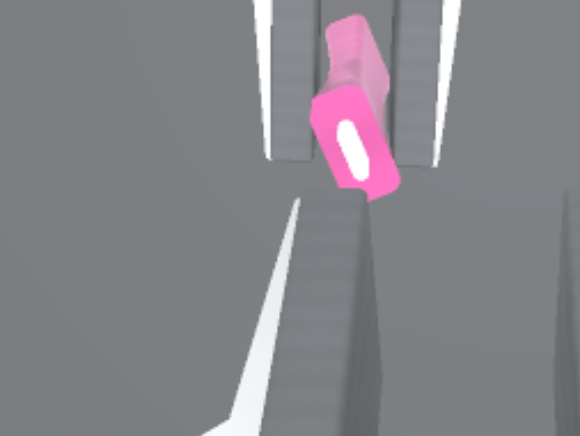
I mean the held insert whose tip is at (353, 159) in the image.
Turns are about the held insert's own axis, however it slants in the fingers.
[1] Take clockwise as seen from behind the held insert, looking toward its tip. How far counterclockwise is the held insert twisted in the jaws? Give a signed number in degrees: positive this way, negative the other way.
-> -25

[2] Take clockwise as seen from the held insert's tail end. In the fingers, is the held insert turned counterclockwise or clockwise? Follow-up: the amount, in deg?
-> 25° clockwise

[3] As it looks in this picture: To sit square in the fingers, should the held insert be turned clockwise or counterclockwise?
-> clockwise
